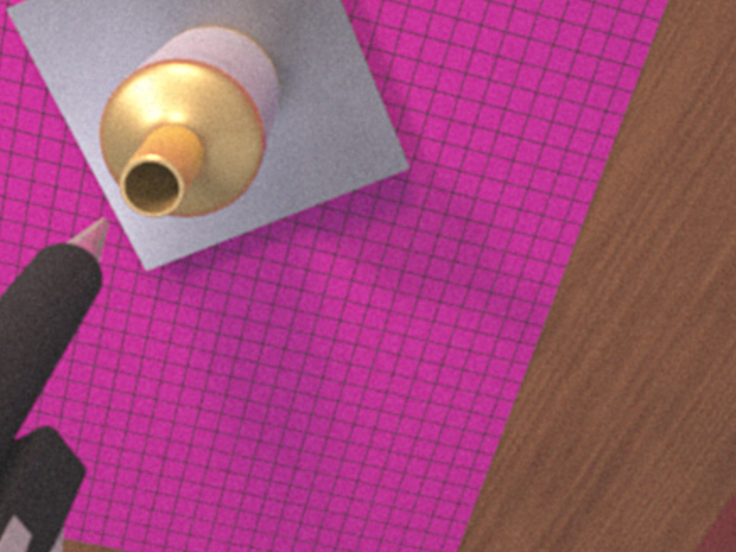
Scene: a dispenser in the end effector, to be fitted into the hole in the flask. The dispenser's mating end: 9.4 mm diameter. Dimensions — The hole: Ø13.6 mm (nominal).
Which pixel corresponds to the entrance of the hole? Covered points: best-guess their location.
[151, 187]

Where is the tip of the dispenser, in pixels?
[104, 222]

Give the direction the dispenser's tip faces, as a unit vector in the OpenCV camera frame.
[-0.06, -0.23, 0.97]

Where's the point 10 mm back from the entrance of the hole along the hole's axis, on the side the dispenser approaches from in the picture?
[141, 202]

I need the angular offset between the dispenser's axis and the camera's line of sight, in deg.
24

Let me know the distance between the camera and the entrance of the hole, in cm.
19.9 cm

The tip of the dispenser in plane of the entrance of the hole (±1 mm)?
no

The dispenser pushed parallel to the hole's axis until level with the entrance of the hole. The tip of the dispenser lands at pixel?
[141, 171]

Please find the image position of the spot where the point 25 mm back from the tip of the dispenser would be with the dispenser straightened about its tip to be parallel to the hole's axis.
[62, 279]

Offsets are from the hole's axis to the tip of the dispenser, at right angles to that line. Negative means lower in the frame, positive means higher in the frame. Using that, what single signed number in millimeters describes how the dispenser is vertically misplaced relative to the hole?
+4.2 mm

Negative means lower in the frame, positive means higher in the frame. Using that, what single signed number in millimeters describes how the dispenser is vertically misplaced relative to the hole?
+4.2 mm

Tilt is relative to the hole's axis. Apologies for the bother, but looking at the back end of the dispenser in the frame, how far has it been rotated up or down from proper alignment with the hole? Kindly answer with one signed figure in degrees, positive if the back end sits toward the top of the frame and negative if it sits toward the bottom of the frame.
+3°

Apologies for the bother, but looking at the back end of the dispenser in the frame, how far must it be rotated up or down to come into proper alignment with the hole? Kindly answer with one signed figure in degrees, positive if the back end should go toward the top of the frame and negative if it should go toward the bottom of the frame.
-3°

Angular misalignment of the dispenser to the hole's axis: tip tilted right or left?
left

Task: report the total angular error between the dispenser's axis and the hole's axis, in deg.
4
